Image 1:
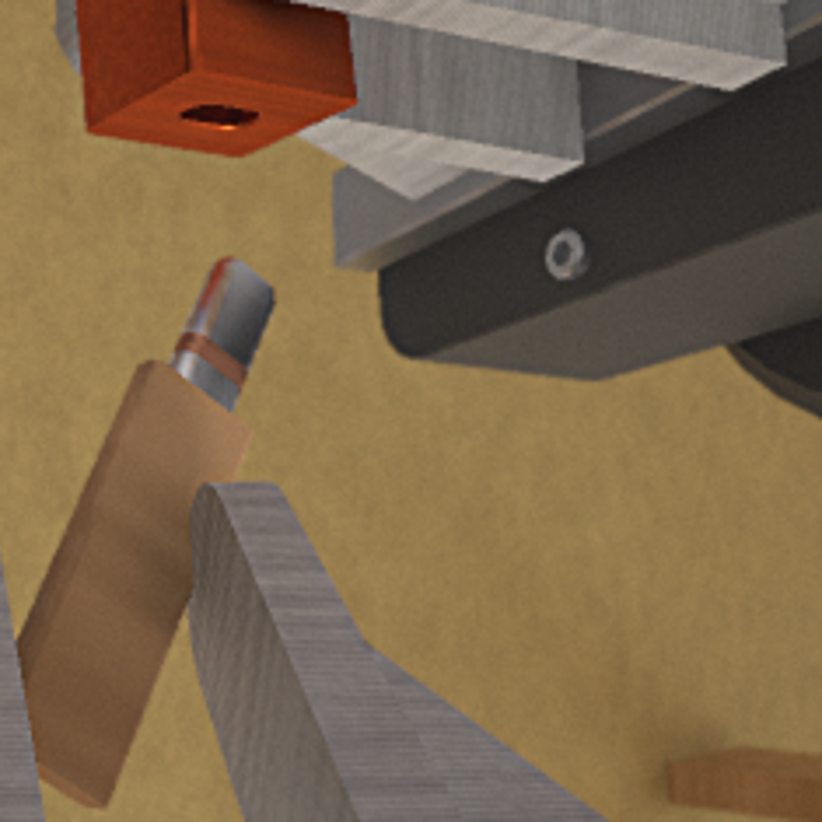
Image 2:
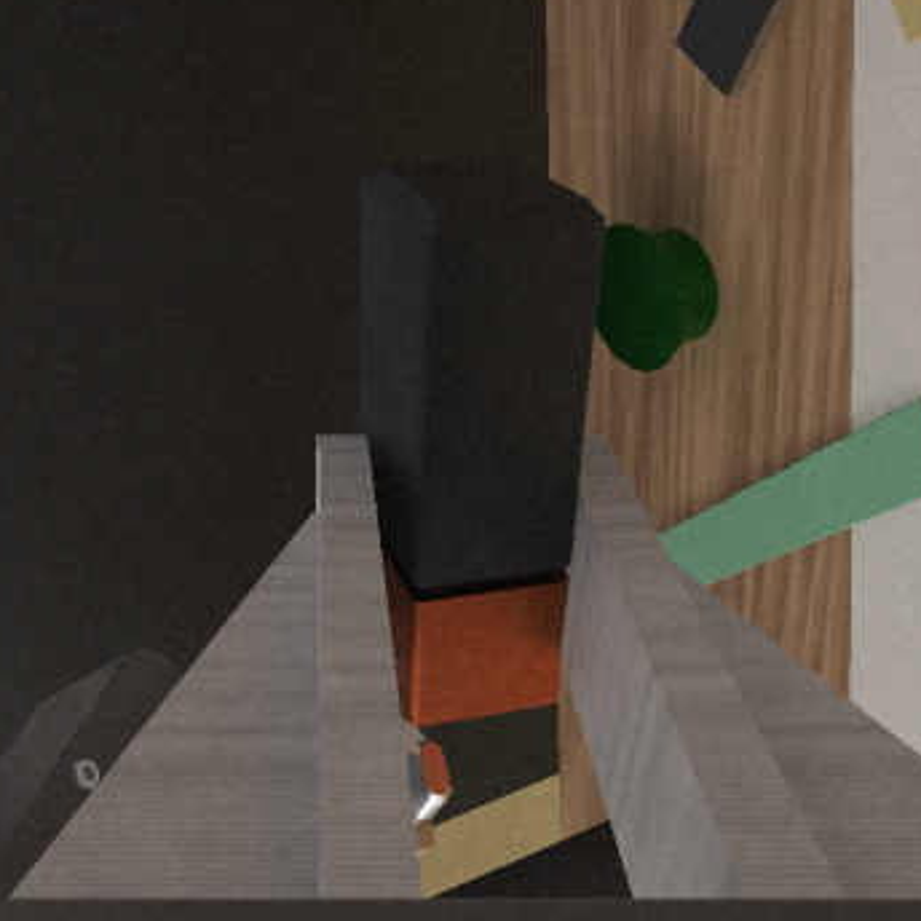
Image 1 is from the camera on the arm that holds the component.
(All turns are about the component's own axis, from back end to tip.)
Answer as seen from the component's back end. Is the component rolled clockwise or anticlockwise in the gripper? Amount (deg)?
Clockwise, 31°

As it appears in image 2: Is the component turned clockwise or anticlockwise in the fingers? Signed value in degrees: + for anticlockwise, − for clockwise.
31

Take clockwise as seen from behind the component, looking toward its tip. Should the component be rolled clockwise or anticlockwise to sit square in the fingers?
Anticlockwise
